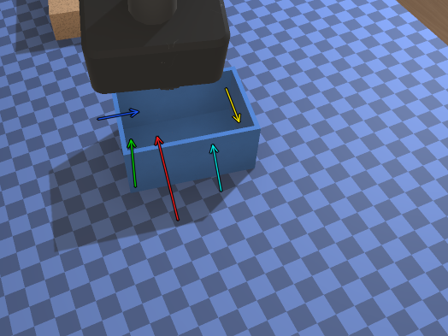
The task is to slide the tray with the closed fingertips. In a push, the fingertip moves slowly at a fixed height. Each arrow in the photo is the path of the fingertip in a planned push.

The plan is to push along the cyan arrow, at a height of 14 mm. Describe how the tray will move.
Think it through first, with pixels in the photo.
The push goes from [221, 190] to [212, 145].
In the photo, it goes mostly up.
The center of mass is at [183, 132]. Projected to the push's height, it's at [183, 138].
The push's line passes right of the center of mass.
Pushing up, right of the center of mass, turns it counterclockwise.
Answer: It slides, and turns counterclockwise by about 15° (seen from above).
